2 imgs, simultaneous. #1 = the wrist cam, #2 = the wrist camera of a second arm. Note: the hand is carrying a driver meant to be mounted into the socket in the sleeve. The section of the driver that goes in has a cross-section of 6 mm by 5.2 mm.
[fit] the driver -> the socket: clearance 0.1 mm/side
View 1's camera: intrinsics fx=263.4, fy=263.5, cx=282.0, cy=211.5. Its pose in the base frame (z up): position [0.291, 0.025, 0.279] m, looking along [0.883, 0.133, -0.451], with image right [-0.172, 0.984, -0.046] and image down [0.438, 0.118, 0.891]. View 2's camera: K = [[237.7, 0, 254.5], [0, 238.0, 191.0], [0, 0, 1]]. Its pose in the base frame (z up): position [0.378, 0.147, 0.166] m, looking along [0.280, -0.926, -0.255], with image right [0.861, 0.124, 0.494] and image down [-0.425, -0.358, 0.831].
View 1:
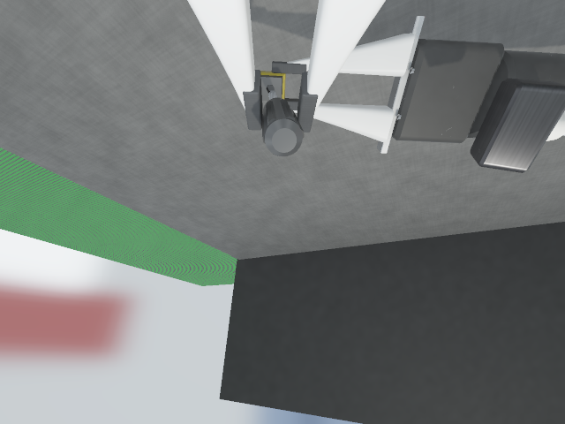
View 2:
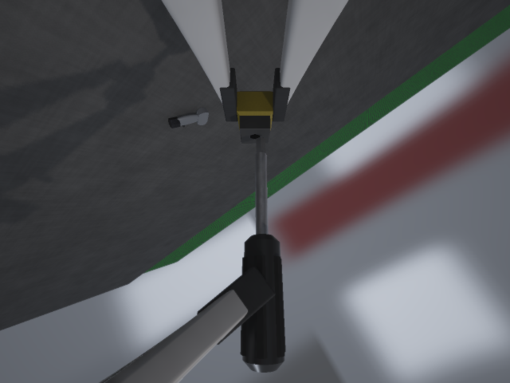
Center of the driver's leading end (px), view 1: (272, 94)
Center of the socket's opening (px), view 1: (270, 88)
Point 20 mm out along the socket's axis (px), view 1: (267, 93)
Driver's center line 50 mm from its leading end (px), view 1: (276, 109)
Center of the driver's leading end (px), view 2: (260, 139)
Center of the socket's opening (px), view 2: (255, 136)
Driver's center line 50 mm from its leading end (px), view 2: (261, 226)
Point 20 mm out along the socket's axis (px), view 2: (255, 169)
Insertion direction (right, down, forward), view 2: [0.00, -0.97, 0.25]
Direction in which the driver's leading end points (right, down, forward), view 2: [0.00, -0.92, 0.39]
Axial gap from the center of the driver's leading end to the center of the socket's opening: 0.27 cm
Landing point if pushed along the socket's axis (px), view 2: (260, 135)
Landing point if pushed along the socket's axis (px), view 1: (272, 93)
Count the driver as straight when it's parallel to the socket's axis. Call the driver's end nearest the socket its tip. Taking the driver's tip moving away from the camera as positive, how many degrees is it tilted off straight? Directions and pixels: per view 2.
9°
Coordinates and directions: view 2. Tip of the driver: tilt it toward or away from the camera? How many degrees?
Toward, 9°
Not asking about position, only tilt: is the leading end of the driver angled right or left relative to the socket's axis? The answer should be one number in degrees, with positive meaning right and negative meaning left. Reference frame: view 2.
0
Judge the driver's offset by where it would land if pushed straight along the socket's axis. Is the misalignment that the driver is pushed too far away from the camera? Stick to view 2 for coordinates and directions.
No
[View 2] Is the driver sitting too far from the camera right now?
No
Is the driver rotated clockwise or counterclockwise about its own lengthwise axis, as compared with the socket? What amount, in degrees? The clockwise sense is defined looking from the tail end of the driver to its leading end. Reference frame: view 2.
Unclear from this view: probably between 4 degrees clockwise and 26 degrees counterclockwise. A closer look or another angle would help.
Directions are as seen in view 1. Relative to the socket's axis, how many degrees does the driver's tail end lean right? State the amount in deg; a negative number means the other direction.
9
